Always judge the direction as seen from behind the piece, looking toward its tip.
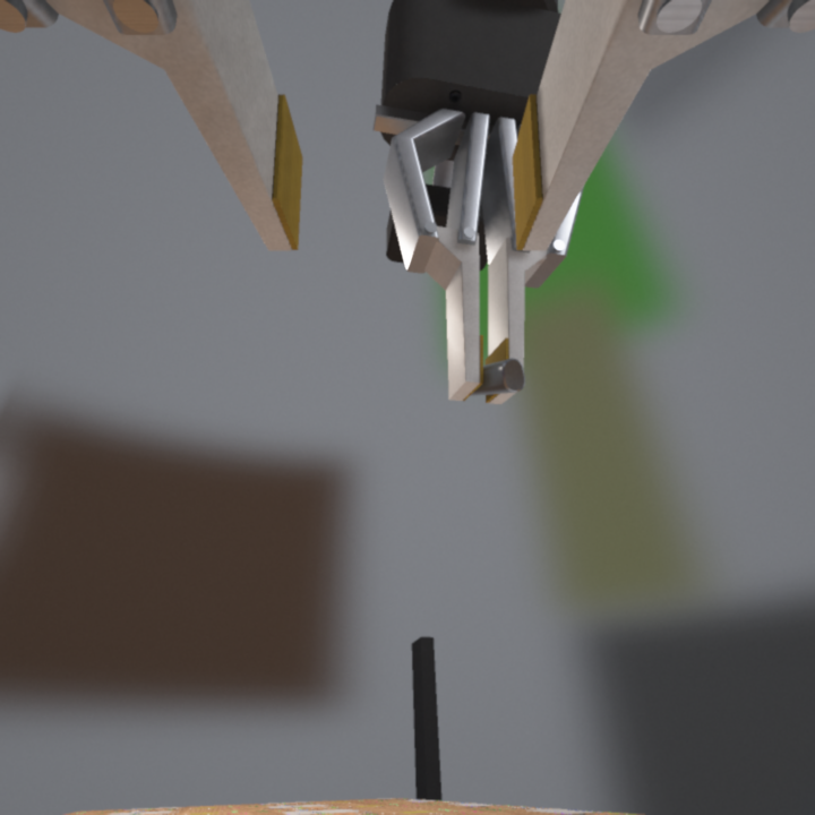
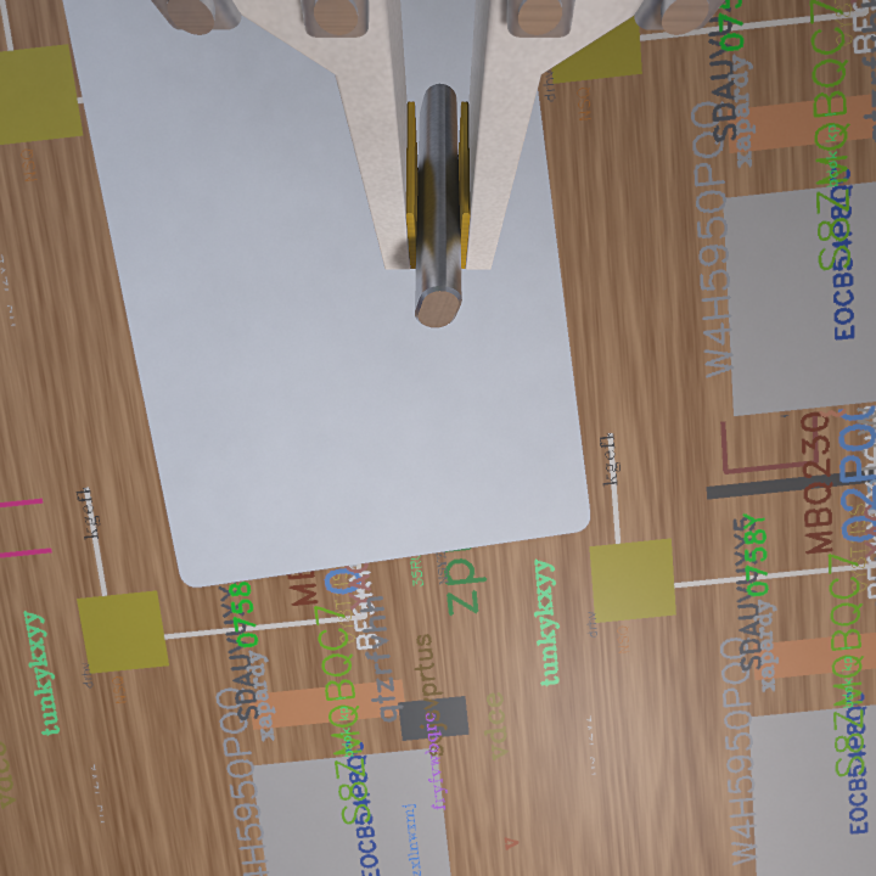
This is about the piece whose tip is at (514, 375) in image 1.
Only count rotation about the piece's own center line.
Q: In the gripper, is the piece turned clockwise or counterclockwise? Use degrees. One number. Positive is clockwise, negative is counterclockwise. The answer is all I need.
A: 15

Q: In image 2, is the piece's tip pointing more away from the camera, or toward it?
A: away

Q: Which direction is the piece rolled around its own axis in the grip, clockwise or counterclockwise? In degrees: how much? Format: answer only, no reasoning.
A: 15 degrees clockwise
